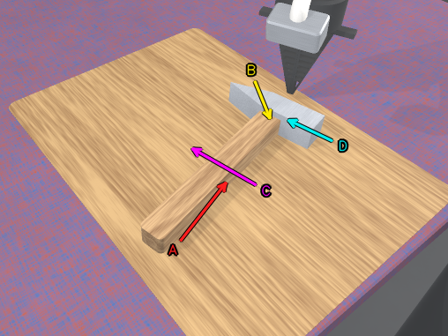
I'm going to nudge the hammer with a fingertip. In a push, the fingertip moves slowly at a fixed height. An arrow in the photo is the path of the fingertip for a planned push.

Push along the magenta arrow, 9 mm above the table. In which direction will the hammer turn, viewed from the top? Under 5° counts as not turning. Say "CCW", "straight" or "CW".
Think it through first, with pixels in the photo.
The push goes from (255, 184) to (193, 149).
In the photo, it goes mostly left.
The center of mass is at (273, 120).
The push's line passes below the center of mass.
Pushing left, below the center of mass, turns it clockwise.
Answer: CW
